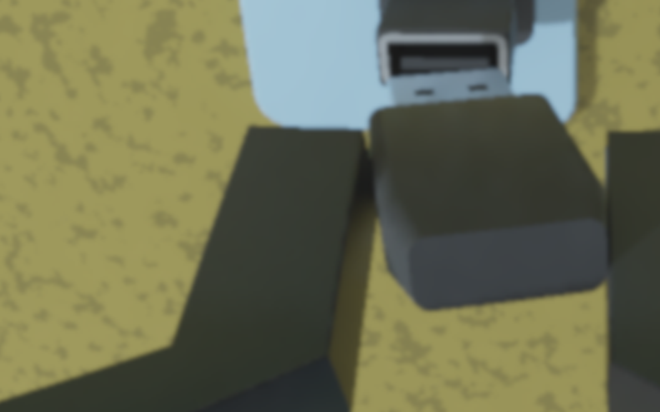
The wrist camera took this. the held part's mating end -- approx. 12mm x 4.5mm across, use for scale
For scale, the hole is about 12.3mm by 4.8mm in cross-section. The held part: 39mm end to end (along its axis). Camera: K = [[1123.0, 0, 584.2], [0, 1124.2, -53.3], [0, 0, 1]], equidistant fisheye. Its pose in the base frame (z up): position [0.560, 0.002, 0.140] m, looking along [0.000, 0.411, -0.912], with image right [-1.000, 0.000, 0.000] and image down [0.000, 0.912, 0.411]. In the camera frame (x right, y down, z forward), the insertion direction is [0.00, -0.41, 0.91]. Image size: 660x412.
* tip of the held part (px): [446, 93]
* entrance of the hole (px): [443, 60]
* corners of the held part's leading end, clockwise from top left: [386, 77], [502, 67], [504, 108], [389, 119]
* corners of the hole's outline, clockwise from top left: [385, 40], [498, 41], [500, 79], [389, 78]
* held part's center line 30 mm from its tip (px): [490, 213]
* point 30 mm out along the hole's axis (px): [405, 233]
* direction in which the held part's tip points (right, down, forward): [-0.23, -0.19, 0.95]
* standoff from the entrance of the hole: 7.2 mm
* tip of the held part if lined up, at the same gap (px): [435, 95]
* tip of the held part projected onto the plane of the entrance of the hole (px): [453, 58]
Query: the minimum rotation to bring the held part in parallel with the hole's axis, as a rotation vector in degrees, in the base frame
[-13, 13, 0]
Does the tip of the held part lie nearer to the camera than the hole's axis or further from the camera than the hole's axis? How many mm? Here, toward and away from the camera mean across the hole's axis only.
nearer, 0.5 mm
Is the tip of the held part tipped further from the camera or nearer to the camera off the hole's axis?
further
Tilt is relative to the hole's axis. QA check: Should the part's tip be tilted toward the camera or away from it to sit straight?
The tip should be tilted 16° toward the camera.
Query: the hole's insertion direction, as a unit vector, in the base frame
[0.00, 0.00, -1.00]
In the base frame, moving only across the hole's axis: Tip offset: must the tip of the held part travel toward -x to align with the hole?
no
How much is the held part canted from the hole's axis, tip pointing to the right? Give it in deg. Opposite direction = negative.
-10
